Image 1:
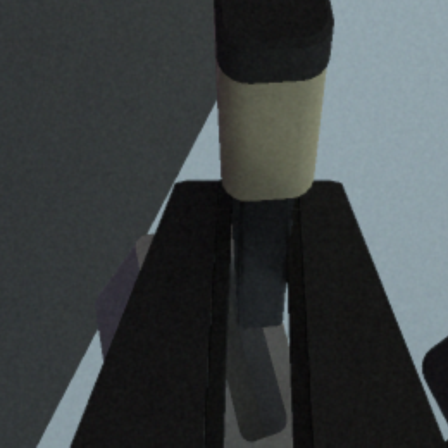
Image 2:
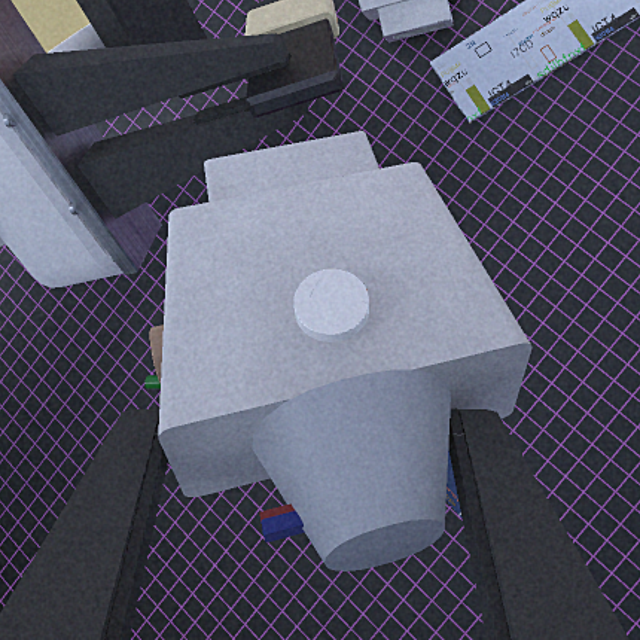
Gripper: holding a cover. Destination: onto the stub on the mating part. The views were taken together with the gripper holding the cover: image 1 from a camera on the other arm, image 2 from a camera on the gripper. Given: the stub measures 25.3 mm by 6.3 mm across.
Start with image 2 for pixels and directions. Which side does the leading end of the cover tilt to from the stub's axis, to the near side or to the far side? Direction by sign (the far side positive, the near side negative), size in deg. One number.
-12
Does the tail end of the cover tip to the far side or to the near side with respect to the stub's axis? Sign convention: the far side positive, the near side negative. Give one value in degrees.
12
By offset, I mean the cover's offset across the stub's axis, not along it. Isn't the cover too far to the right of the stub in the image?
No
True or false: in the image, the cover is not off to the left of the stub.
False
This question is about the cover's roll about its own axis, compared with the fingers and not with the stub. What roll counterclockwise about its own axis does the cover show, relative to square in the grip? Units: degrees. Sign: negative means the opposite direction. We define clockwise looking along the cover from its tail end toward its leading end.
3
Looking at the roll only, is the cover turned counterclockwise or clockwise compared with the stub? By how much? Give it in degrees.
Clockwise, 14 degrees
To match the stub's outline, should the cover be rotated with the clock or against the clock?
against
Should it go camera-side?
Yes.
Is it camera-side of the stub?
No.
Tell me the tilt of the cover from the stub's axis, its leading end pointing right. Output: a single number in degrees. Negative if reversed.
-9
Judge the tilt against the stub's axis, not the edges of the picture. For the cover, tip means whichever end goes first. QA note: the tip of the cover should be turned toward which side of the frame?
Right
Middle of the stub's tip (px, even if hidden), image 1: [253, 240]
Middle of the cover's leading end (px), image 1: [242, 341]
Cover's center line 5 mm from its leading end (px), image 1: [235, 350]
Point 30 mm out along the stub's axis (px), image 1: [251, 322]
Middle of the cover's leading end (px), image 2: [288, 170]
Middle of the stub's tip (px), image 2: [295, 97]
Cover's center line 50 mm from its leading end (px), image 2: [342, 379]
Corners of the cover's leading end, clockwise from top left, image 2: [203, 159], [365, 129], [365, 180], [214, 210]
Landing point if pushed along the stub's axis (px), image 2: [286, 106]
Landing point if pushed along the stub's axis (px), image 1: [243, 260]
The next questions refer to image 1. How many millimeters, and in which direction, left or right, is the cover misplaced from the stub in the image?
1.4 mm, left
